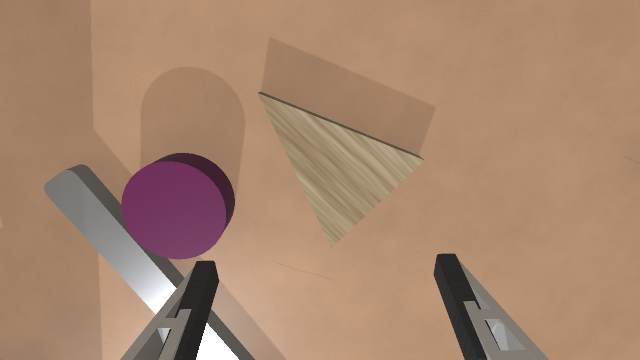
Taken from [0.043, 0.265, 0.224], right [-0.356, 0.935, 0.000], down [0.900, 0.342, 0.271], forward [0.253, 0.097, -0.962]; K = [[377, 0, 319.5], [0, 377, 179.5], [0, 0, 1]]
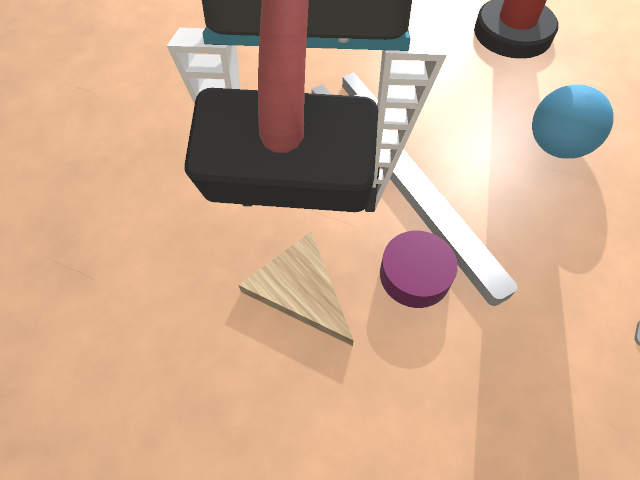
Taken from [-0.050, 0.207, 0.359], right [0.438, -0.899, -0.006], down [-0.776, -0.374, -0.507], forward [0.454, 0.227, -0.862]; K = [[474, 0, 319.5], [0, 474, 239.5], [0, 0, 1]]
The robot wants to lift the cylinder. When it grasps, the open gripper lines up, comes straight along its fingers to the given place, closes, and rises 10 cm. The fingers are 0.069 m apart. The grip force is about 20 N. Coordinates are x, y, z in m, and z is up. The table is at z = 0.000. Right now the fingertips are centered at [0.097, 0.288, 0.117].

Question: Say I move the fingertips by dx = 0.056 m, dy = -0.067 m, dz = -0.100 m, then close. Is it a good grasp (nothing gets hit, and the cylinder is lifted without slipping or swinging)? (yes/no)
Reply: yes

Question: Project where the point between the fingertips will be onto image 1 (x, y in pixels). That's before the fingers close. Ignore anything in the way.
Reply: [183, 226]

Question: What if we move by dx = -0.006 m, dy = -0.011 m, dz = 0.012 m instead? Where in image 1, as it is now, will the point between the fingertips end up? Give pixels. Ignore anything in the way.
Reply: [298, 258]

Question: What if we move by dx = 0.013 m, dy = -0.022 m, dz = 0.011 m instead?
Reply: [239, 298]
